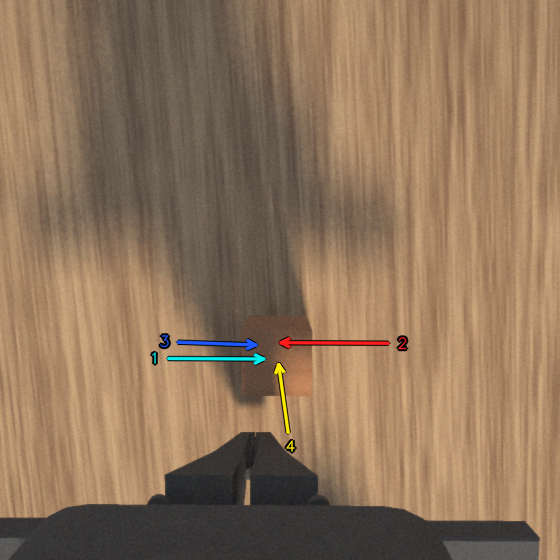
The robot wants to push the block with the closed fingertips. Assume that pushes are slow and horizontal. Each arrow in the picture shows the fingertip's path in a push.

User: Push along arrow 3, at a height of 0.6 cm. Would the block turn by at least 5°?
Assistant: No
